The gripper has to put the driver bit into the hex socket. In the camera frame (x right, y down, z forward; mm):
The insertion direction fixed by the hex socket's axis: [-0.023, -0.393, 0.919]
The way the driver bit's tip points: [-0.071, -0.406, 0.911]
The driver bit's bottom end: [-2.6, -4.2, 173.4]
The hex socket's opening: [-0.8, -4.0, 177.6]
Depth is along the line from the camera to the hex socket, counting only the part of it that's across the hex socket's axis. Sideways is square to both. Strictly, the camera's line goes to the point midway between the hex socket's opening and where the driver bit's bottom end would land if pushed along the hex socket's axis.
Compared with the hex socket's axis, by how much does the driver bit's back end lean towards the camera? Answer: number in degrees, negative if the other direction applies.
-1
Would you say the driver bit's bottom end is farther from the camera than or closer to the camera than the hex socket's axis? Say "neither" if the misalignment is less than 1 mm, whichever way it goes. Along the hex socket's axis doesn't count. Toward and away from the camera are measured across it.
Closer
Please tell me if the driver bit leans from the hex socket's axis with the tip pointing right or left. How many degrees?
3° left
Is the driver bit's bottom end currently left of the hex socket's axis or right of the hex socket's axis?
Left
